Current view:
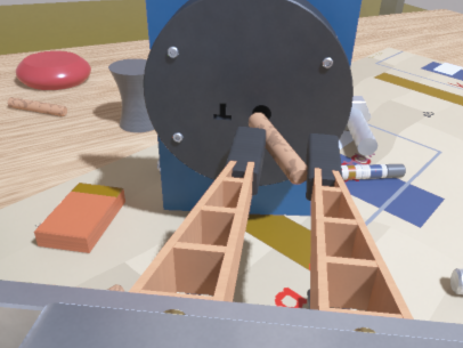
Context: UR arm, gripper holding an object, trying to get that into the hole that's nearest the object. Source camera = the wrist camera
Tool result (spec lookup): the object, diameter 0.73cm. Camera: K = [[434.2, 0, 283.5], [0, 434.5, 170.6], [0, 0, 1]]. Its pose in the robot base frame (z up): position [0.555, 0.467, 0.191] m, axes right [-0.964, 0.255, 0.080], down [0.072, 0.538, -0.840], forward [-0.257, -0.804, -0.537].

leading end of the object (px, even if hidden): [256, 120]
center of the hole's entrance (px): [261, 113]
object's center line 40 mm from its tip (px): [298, 173]
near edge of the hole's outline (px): [262, 104]
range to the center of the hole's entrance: 18.0 cm
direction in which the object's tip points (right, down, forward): [-0.39, -0.52, 0.76]
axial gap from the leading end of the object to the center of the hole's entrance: 7.2 mm
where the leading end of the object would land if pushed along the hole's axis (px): [256, 112]
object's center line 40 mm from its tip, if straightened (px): [253, 175]
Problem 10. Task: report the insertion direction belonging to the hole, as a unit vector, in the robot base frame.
[-0.22, -0.97, 0.00]
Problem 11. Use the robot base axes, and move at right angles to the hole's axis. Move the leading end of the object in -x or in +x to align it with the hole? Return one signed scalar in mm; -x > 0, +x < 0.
+2.0
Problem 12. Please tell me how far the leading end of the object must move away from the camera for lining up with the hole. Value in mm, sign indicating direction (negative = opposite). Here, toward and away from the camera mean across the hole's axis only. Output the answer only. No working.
+0.6
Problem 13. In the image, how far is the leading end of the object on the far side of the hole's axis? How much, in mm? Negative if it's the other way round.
-0.6
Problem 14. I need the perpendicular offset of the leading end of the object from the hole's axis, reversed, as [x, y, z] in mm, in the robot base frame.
[-2.0, 0.5, -0.6]
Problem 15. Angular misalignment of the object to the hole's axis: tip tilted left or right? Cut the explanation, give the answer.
left
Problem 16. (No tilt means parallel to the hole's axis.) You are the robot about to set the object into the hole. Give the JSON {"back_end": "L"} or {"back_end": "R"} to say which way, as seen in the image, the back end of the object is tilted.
{"back_end": "R"}
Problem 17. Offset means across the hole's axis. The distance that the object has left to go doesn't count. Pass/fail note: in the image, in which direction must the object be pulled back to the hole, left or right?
Right
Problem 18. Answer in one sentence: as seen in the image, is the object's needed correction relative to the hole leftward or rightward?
Its needed correction is rightward.
